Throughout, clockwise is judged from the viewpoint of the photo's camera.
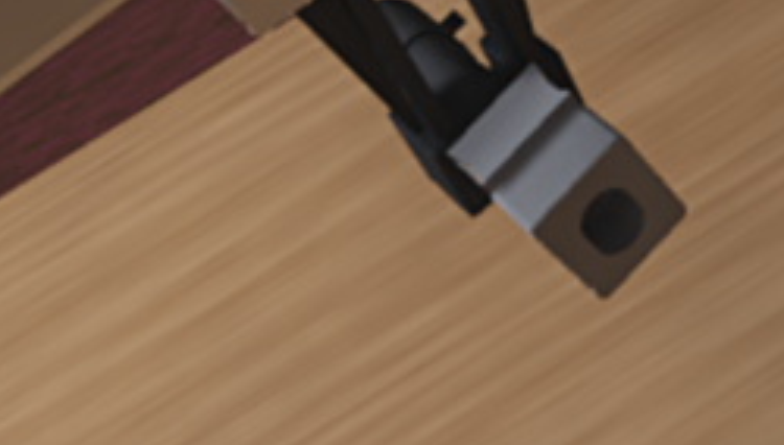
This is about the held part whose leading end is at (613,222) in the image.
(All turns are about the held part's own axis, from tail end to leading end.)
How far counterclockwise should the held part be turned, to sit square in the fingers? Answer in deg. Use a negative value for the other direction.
-11
